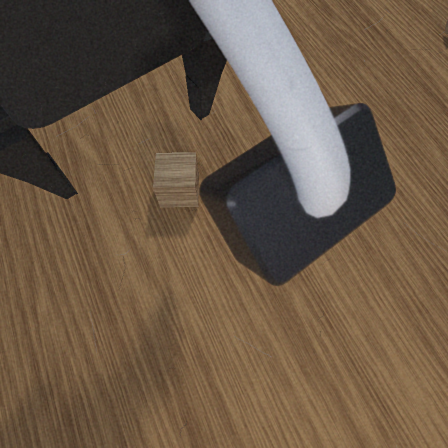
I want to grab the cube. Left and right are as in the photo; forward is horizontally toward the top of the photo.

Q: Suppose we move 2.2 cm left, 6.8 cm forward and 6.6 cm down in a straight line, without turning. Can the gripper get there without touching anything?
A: Yes.
